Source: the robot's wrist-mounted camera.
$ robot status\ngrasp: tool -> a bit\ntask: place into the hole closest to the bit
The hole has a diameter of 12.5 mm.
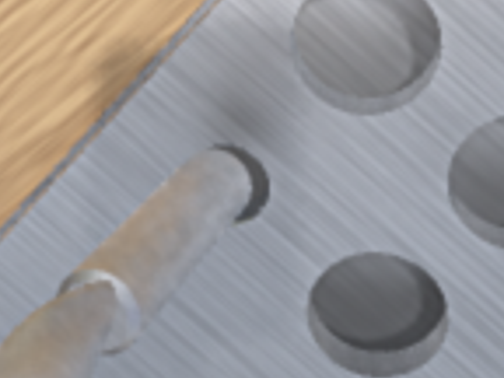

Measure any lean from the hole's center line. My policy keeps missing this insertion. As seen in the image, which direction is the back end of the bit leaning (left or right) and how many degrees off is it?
Left, 11 degrees
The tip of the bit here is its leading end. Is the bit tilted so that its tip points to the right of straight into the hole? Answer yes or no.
yes
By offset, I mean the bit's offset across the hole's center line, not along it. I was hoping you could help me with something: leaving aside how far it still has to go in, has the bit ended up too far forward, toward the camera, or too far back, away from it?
forward
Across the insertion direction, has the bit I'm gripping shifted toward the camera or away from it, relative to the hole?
It has shifted toward the camera.
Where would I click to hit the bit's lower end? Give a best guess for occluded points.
(218, 181)
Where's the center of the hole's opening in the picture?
(226, 185)
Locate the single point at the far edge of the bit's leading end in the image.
(209, 205)
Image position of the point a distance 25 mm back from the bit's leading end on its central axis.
(151, 254)
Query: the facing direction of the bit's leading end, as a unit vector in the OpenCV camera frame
[0.37, -0.26, 0.89]
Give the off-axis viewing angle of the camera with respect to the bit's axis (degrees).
29
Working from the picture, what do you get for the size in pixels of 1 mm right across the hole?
6.7
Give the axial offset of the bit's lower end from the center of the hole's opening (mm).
10.6
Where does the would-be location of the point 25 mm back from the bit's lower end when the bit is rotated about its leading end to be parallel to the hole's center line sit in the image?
(188, 261)
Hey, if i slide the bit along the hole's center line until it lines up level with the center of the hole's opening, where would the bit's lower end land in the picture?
(228, 153)
